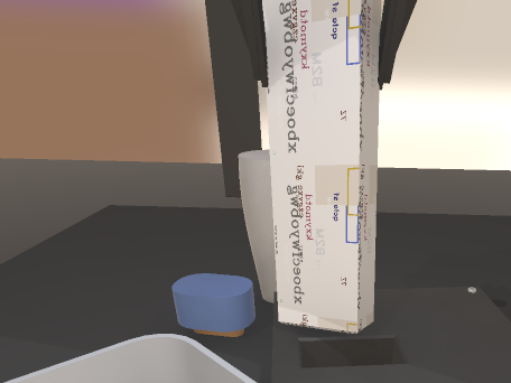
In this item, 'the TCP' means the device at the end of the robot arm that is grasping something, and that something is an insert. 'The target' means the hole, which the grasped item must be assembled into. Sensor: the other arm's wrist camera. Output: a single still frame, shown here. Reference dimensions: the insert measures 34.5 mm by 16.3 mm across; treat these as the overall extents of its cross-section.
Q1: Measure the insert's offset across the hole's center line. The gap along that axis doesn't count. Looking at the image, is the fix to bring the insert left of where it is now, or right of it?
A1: The fix is to bring it right.
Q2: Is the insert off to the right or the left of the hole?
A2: It's off to the left.
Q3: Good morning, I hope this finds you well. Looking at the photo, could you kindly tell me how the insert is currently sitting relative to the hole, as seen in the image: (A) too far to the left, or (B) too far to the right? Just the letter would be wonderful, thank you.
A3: A
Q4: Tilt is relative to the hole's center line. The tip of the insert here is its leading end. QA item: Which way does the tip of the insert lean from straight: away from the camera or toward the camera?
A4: The tip leans 10.5° toward the camera.
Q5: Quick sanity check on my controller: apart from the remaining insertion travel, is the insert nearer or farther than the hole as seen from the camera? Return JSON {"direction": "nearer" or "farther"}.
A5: {"direction": "farther"}
